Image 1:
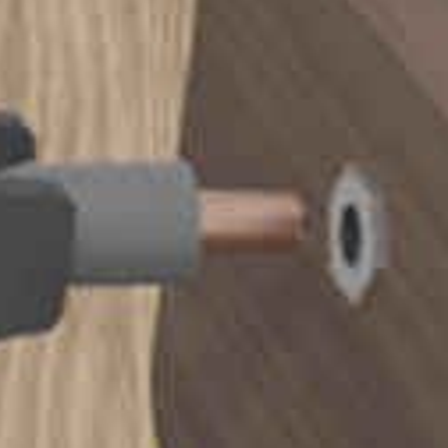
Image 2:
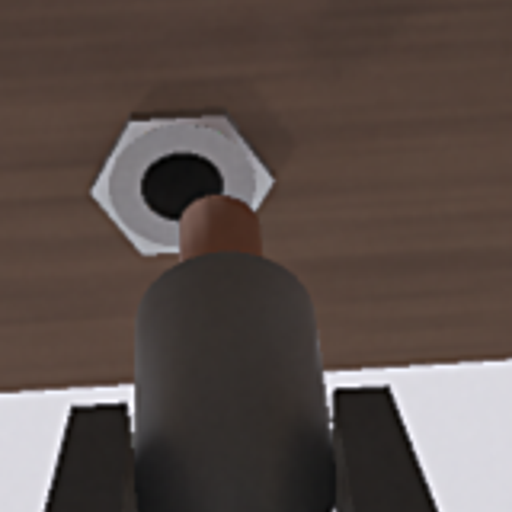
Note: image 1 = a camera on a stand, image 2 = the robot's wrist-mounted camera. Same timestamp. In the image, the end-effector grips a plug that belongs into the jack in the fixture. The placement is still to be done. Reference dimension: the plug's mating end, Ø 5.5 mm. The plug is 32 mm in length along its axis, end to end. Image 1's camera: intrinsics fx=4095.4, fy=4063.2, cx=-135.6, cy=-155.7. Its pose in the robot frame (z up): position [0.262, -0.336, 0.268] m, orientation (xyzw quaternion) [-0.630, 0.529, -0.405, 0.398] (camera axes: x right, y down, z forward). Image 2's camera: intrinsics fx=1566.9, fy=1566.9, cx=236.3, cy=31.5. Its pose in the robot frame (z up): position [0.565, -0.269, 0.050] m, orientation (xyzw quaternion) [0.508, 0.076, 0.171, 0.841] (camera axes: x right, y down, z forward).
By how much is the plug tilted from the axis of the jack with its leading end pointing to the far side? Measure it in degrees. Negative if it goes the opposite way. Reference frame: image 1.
-0.1

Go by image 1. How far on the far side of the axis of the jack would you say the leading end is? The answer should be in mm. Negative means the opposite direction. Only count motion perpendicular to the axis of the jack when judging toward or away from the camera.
2.0

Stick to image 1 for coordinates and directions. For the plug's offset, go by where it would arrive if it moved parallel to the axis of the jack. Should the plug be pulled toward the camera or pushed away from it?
pulled

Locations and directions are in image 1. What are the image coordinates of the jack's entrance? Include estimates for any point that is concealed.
(351, 235)

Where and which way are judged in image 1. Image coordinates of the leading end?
(300, 220)

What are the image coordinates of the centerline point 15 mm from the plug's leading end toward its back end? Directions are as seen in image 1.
(138, 223)

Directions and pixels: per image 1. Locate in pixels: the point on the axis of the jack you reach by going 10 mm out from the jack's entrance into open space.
(243, 237)

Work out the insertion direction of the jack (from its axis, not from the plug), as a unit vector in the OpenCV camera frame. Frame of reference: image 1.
[0.97, 0.00, 0.23]

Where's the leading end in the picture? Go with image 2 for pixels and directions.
(218, 222)

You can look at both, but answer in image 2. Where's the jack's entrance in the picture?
(182, 186)

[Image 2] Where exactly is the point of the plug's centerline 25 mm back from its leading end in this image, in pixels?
(236, 491)

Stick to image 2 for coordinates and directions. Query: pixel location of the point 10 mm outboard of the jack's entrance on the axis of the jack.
(184, 273)

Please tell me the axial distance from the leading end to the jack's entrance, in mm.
4.0 mm

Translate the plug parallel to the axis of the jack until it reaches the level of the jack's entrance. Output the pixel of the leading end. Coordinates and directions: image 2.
(216, 189)

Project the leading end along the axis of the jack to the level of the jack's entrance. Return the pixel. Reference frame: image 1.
(343, 219)
